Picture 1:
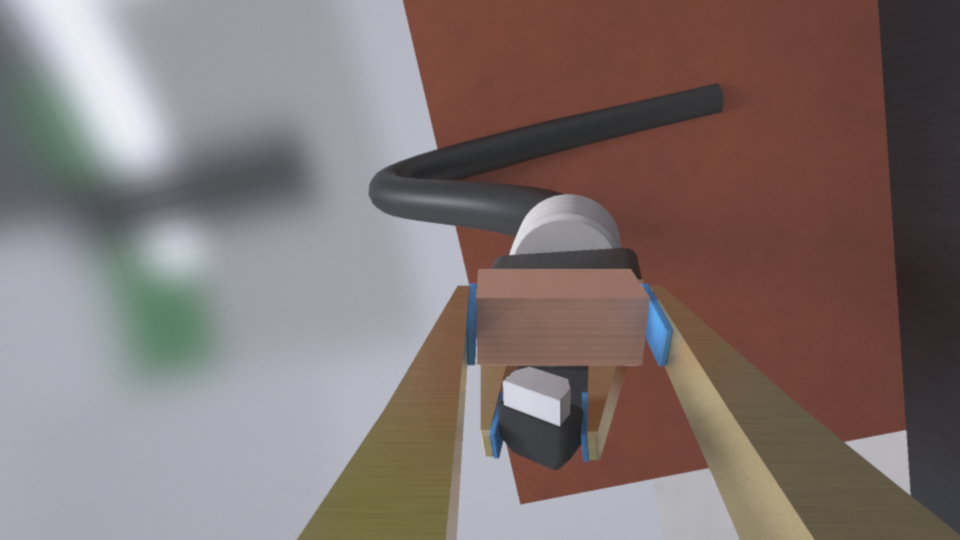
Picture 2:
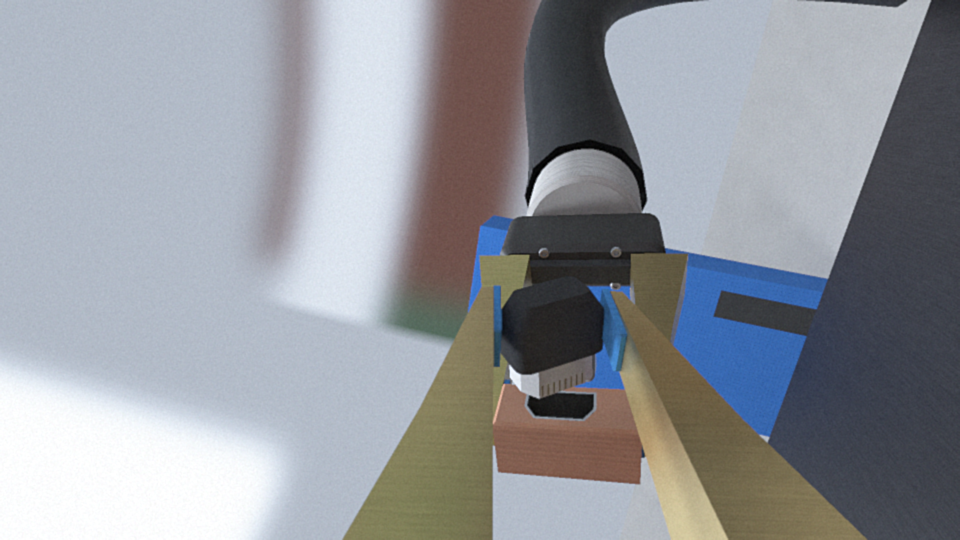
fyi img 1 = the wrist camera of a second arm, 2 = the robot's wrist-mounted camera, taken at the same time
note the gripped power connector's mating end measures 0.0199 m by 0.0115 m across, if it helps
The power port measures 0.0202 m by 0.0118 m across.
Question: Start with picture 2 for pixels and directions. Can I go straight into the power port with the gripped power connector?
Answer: Not yet. Twist the gripped power connector 34 degrees clockwise, as seen from its rear end. Move the gripped power connector 1.9 mm to the right and 10.7 mm further from the camera. Then push it straight in.
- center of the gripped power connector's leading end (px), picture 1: (539, 381)
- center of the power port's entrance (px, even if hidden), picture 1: (547, 348)
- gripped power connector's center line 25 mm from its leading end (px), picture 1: (540, 445)
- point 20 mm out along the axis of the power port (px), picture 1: (545, 408)
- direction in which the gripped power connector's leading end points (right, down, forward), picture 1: [-0.05, -0.93, -0.37]
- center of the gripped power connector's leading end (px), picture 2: (551, 379)
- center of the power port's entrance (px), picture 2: (560, 404)
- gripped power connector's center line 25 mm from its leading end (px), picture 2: (550, 300)
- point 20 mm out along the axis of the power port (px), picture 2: (557, 350)
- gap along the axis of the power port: 17.9 mm
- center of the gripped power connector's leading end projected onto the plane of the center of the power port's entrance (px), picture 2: (554, 429)
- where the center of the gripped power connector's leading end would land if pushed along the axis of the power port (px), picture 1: (541, 330)
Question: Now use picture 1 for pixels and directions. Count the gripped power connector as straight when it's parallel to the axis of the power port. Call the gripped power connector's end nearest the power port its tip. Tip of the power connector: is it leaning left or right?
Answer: Left.
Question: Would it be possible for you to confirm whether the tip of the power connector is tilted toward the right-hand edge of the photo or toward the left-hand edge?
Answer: It is tilted toward the left-hand edge.
